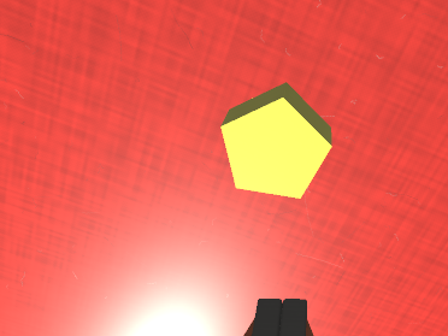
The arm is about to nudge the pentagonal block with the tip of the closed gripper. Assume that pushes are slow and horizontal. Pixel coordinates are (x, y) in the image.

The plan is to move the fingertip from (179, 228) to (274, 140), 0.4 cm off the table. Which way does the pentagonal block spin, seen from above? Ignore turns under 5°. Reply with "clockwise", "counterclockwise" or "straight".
straight
